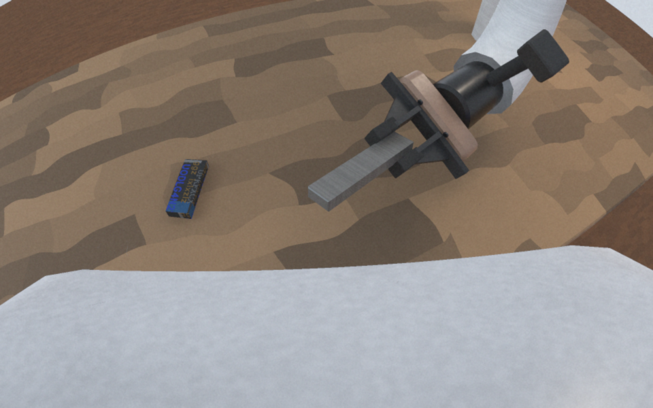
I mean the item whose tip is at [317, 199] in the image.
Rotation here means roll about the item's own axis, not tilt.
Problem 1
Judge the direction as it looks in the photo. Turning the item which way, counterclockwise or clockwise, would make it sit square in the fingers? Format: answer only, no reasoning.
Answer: clockwise

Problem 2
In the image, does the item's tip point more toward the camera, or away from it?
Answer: toward

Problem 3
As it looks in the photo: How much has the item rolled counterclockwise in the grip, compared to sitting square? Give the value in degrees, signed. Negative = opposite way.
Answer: 31
